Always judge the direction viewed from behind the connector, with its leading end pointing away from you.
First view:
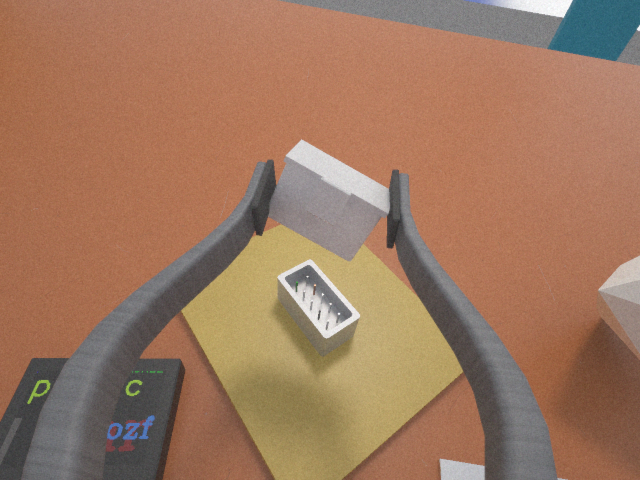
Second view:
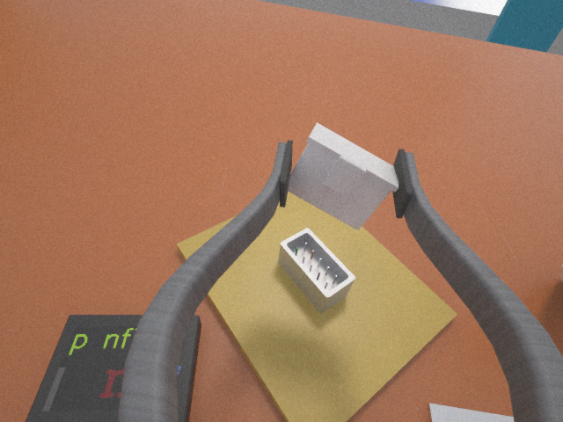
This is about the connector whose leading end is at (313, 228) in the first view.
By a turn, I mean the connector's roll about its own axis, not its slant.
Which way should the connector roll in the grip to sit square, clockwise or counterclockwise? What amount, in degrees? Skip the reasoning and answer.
Counterclockwise, 9 degrees
